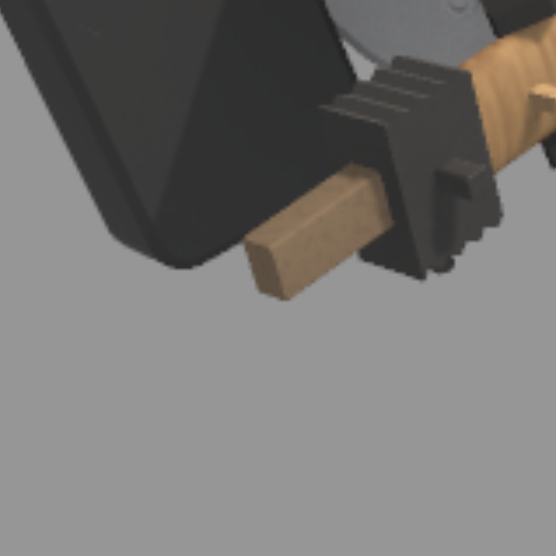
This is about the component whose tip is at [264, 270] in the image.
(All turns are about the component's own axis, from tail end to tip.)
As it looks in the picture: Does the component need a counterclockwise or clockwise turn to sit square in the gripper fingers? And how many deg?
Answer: 15° counterclockwise

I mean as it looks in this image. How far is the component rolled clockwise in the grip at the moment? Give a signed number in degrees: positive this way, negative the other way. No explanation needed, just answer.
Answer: 15

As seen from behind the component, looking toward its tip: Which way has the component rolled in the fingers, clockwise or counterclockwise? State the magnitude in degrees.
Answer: 15° counterclockwise

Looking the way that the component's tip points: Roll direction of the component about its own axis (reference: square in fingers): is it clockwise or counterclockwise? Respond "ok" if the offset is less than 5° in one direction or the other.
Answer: Counterclockwise
